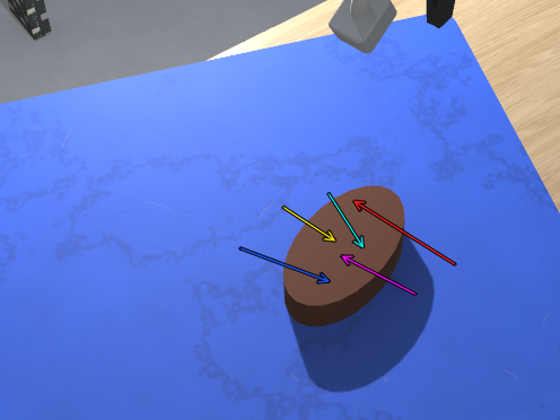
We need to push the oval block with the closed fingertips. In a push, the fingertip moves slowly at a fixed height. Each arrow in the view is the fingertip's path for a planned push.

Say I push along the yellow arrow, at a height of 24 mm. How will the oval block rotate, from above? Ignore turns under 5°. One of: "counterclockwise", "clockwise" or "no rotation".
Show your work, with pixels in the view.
The push goes from (283, 207) to (334, 240).
In the view, it goes mostly right.
The center of mass is at (345, 254). Projected to the push's height, it's at (345, 246).
The push's line passes through the center of mass.
Pushing right, through the center of mass, slides it with almost no turn.
Answer: no rotation
